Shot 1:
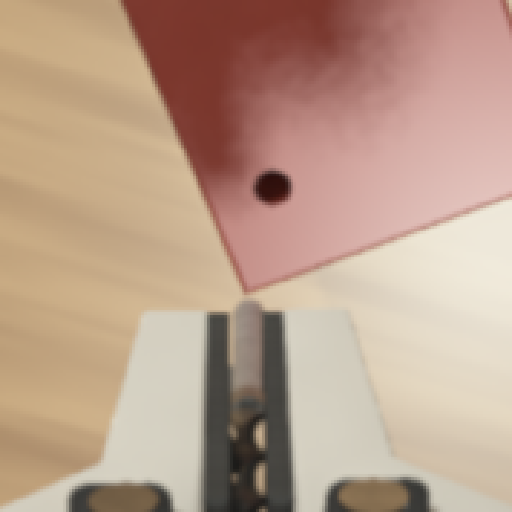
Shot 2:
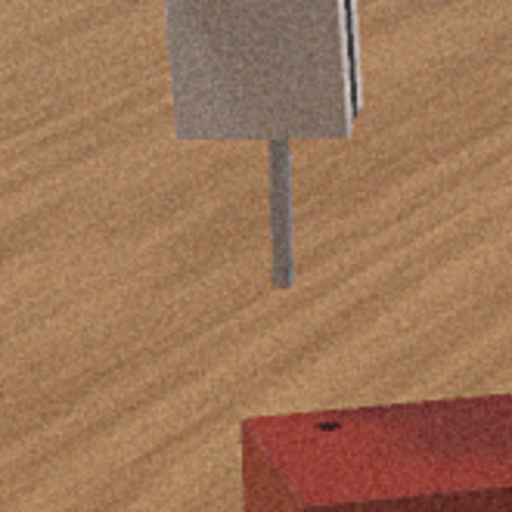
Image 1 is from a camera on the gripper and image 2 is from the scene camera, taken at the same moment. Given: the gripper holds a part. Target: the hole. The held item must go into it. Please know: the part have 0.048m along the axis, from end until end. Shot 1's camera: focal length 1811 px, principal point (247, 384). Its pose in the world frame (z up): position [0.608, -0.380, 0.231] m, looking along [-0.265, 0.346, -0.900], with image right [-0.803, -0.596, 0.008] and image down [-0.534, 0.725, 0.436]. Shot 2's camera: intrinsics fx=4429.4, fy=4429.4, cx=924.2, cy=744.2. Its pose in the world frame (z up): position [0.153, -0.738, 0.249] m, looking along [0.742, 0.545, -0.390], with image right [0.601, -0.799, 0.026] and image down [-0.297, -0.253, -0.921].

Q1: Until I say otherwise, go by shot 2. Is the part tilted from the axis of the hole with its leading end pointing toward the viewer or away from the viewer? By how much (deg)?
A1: 1° toward
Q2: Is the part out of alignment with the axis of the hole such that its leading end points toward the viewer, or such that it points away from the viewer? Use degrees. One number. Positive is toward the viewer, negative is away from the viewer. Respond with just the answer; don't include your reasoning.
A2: 1
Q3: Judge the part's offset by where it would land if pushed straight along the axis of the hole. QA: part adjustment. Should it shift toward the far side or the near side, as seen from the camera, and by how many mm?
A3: Near side, 3.5 mm
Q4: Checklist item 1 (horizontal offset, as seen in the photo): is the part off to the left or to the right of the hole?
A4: Left
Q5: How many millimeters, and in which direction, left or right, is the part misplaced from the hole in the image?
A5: 5.4 mm, left
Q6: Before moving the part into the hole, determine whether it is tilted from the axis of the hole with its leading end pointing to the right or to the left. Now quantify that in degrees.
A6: 0°
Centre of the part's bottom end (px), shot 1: (249, 312)
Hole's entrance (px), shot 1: (272, 188)
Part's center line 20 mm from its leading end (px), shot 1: (248, 405)
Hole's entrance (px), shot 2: (327, 426)
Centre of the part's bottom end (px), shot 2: (283, 285)
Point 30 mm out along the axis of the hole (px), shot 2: (321, 214)
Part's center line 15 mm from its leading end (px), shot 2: (280, 177)
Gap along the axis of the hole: 19.1 mm
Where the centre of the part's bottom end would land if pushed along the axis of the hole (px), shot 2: (287, 418)
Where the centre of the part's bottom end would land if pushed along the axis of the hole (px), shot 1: (247, 240)
